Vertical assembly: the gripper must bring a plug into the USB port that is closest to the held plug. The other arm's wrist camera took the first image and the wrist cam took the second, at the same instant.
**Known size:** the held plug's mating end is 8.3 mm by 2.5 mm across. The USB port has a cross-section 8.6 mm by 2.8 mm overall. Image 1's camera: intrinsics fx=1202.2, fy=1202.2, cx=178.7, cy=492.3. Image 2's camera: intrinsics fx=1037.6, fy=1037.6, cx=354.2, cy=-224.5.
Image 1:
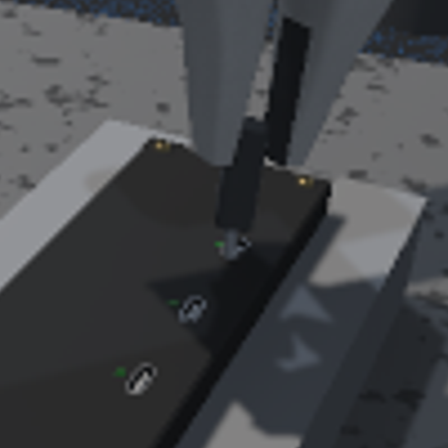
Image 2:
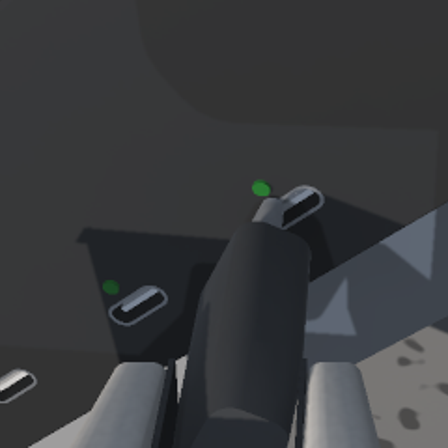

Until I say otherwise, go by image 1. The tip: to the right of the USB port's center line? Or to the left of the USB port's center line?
Left

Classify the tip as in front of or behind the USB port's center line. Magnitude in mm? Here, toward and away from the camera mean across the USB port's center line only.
3.1 mm in front

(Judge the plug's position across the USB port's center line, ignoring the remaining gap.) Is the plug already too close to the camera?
Yes

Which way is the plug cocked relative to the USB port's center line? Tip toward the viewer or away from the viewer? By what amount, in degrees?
11° toward

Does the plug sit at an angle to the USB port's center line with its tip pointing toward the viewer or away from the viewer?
Toward

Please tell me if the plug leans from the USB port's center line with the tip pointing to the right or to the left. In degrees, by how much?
3° left

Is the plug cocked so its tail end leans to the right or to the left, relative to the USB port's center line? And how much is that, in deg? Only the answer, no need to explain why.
3° right

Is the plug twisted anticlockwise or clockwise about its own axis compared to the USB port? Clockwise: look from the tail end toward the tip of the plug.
Anticlockwise

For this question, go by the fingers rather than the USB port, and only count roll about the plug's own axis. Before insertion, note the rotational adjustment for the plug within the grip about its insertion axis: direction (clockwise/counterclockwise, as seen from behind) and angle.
Counterclockwise, 26°
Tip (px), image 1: (228, 252)
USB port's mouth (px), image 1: (236, 249)
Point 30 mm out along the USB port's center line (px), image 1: (251, 122)
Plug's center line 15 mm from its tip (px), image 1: (238, 185)
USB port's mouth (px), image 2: (289, 209)
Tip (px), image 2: (261, 224)
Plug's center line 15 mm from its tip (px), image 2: (246, 335)
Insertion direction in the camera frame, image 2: [0.14, -0.43, 0.89]
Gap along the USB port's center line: 0.9 mm
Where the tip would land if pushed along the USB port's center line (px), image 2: (263, 218)
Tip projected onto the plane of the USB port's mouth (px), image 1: (227, 255)

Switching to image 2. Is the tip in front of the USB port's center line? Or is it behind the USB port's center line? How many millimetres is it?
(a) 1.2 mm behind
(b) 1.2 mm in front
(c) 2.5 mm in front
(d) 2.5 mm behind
d

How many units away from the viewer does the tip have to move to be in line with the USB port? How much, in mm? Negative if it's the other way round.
-2.5

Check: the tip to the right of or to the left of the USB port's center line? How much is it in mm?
2.5 mm left

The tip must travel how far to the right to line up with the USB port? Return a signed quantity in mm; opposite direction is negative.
+2.5

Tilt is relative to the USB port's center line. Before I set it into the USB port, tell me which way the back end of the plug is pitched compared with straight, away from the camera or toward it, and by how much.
Toward the camera by 10°
